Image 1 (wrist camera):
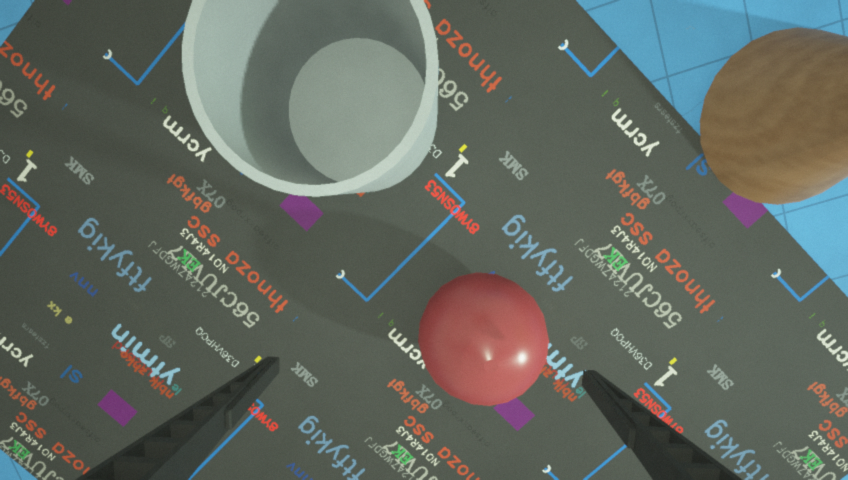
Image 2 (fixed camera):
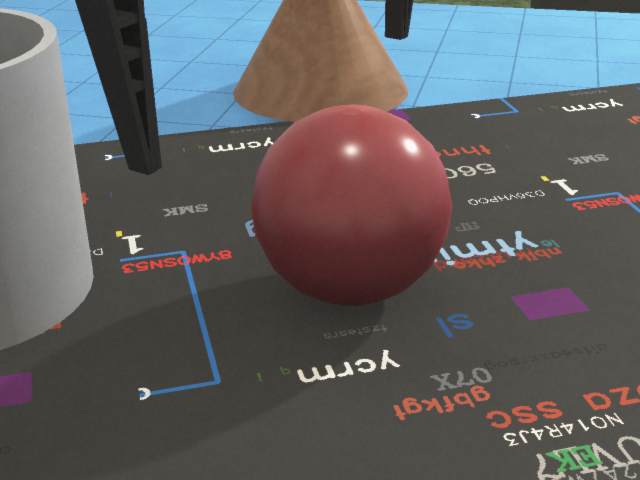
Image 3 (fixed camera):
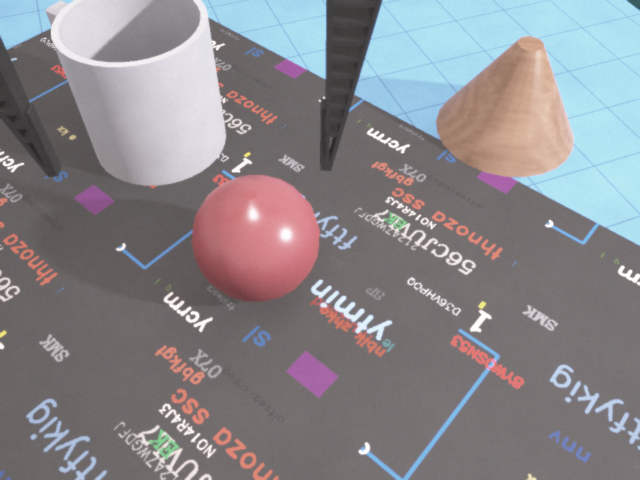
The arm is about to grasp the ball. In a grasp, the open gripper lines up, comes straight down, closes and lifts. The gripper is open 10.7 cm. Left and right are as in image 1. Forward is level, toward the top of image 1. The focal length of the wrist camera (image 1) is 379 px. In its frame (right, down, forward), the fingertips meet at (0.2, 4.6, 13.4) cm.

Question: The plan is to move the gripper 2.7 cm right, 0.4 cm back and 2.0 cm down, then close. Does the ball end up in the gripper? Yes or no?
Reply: No
